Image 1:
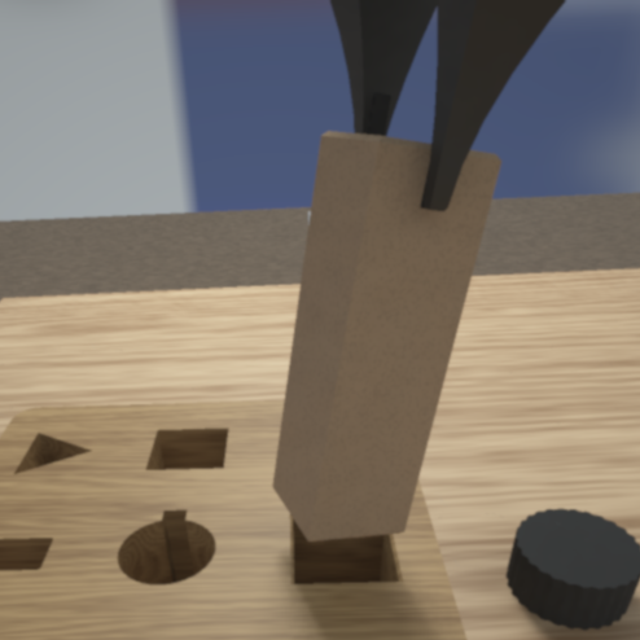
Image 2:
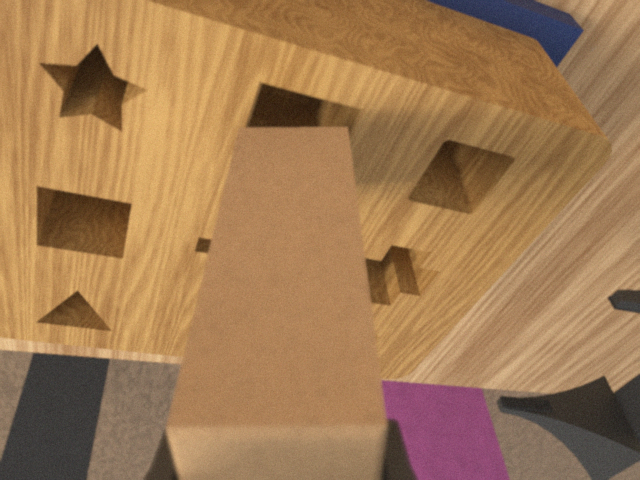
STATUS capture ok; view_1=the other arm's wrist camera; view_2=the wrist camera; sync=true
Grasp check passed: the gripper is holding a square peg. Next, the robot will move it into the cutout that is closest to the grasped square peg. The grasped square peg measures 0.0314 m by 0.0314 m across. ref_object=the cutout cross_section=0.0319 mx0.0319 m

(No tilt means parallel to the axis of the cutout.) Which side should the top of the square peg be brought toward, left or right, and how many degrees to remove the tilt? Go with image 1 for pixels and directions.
Left, 8°
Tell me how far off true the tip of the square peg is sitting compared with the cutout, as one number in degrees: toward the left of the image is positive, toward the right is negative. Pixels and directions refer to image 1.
8°
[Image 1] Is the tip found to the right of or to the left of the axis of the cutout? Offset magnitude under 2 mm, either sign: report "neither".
left
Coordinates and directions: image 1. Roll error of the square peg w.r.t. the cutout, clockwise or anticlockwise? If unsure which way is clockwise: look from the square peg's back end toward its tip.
anticlockwise
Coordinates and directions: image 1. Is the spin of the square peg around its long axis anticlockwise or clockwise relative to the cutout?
anticlockwise
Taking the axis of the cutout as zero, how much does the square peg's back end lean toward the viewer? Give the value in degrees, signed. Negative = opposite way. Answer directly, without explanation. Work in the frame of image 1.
-8
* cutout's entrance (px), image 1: (342, 545)
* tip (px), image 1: (335, 511)
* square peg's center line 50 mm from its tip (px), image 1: (366, 356)
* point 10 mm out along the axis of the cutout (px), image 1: (343, 521)
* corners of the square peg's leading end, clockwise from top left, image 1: (276, 491), (356, 486), (398, 533), (309, 541)
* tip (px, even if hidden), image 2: (294, 173)
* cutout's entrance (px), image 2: (296, 139)
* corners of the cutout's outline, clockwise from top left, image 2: (262, 84), (361, 111), (325, 185), (235, 166)
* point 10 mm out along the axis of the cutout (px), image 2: (298, 159)
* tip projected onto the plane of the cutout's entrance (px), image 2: (292, 145)
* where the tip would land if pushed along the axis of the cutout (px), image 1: (334, 544)
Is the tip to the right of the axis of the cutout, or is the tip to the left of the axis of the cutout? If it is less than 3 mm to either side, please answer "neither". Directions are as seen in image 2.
neither
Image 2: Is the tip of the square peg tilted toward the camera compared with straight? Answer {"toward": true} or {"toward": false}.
{"toward": false}
